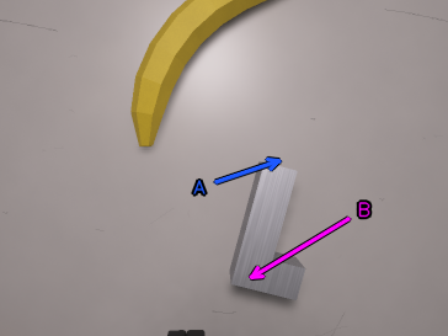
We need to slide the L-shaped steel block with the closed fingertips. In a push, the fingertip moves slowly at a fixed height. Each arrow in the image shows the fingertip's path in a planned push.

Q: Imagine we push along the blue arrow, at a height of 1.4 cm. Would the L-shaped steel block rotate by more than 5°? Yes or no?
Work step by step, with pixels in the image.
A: The push goes from (216, 181) to (278, 161).
In the image, it goes mostly right.
The center of mass is at (265, 235).
The push's line passes above the center of mass.
Pushing right, above the center of mass, turns it clockwise.
Answer: Yes
